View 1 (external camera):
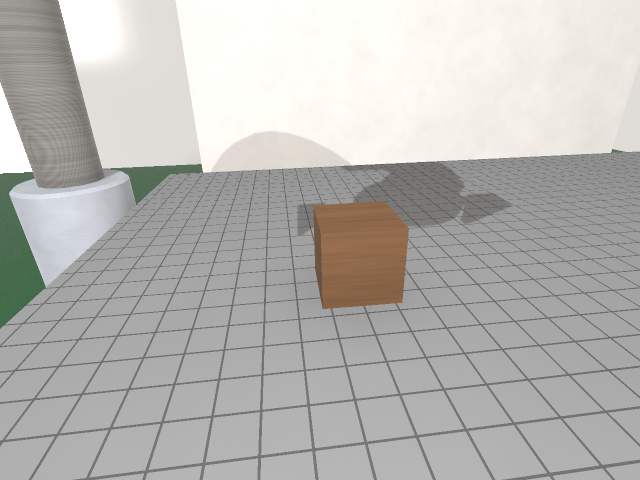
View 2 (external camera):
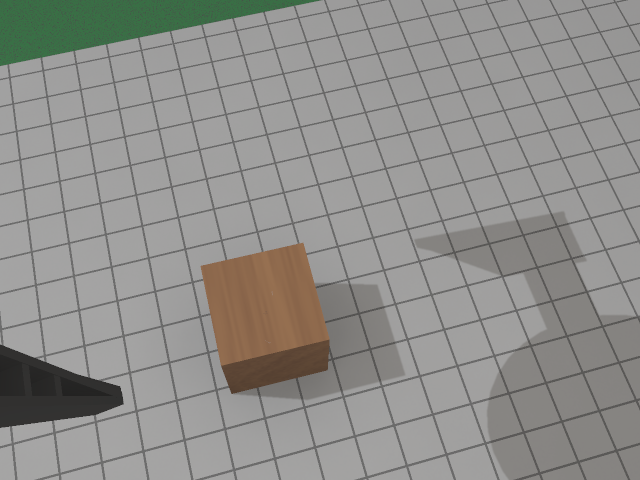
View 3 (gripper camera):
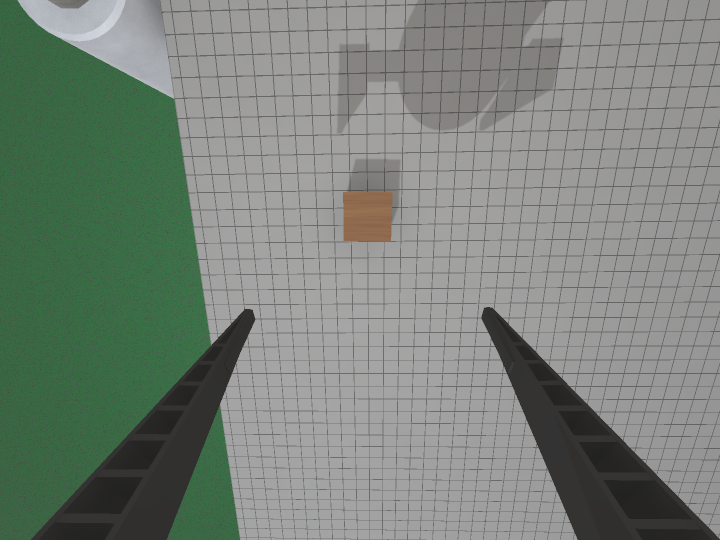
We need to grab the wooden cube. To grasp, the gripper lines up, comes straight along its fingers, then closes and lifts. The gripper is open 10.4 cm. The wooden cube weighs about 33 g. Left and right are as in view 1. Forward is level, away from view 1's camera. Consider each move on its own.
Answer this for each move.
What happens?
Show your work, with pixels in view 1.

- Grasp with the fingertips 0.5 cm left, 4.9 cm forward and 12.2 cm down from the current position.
Open fingertips: [249, 245] and [445, 231]
Their height above the table: 2.1 cm
Way in: clear.
The fingers overlap it by 1.9 cm from their tips.
Width at the pads: 3.7 cm
Once gripped, the pads press on it head-on.
Weight: about 33 g
Center of mass: [355, 251]
The pads can hold that.
Answer: It's held firmly, and lifts cleanly.

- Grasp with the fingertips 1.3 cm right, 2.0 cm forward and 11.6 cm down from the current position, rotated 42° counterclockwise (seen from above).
Open fingertips: [319, 305] and [445, 218]
Their height above the table: 2.7 cm
Way in: clear.
The fingers overlap it by 1.1 cm from their tips.
They meet a corner or a slope.
That's too steep for friction to hold.
Answer: It slips out as the fingers close.
